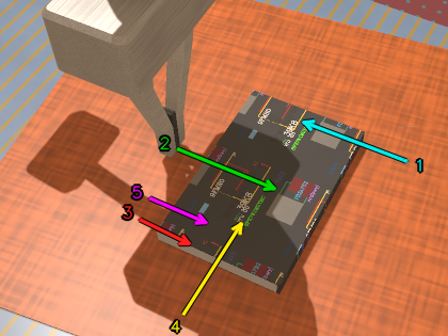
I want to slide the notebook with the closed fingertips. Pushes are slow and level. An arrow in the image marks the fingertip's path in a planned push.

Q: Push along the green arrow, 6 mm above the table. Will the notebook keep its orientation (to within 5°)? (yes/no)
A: yes
